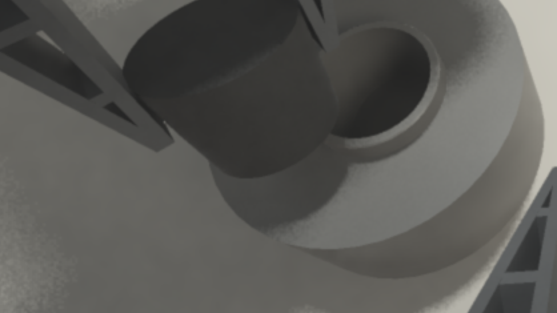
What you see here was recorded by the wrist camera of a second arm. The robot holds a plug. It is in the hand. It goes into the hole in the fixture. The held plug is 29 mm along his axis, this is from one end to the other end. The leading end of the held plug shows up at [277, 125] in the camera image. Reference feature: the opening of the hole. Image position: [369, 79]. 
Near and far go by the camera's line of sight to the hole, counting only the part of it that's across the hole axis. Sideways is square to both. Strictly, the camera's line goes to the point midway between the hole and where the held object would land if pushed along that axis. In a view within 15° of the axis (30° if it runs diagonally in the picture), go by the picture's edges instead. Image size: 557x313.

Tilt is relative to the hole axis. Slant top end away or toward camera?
toward
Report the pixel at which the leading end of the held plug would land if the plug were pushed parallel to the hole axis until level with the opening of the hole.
[295, 139]
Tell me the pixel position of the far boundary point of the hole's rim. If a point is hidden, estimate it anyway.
[332, 47]
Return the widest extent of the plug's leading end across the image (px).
139 px
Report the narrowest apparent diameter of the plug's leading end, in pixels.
79 px
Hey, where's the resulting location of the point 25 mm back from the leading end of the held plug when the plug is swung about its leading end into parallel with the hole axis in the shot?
[213, 78]
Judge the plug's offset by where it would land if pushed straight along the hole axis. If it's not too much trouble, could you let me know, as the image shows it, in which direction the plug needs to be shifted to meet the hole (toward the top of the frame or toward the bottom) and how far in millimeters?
Toward the top of the frame, 21.1 mm
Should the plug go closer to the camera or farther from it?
Closer
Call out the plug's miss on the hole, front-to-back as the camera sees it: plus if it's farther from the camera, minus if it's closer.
+1.8 mm
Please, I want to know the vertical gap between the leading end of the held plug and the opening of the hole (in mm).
8.7 mm
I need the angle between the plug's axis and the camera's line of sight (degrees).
49°
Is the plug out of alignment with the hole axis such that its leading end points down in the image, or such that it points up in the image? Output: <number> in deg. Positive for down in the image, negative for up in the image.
11
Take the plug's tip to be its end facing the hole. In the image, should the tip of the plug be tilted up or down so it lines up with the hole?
up
